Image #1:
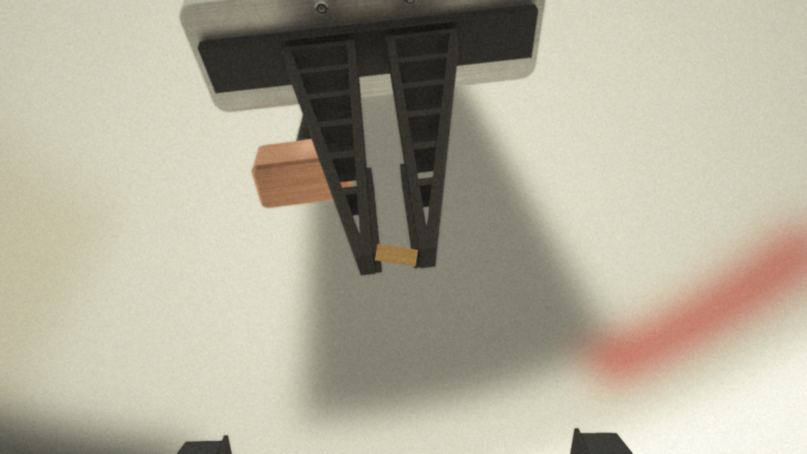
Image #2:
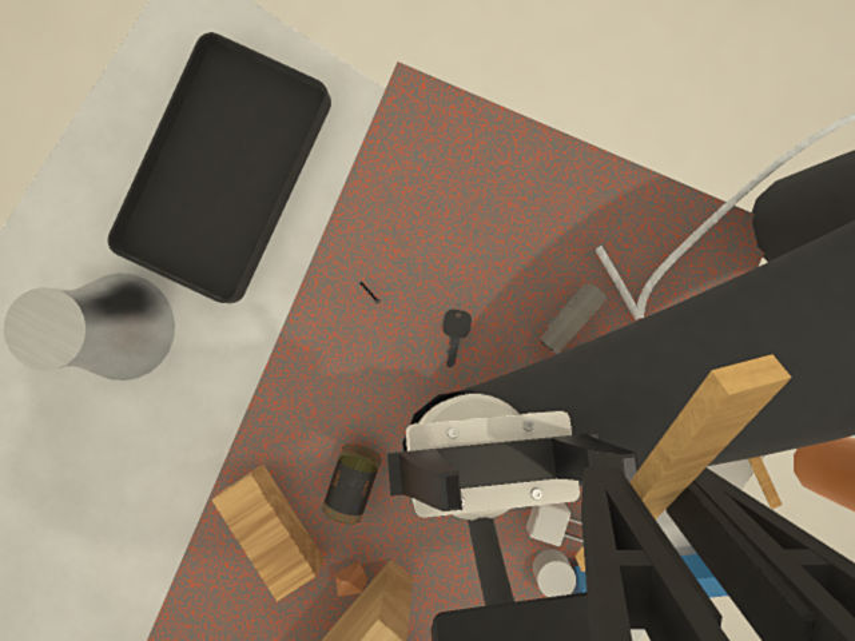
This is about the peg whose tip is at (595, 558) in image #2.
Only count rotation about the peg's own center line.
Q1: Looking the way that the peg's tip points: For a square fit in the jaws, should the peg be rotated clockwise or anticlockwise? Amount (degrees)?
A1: 16 degrees clockwise
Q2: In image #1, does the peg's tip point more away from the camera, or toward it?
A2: toward
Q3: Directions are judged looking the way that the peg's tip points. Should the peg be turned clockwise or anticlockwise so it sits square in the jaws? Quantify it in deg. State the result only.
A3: 16 degrees clockwise
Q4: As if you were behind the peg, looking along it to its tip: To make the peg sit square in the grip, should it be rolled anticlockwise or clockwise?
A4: clockwise
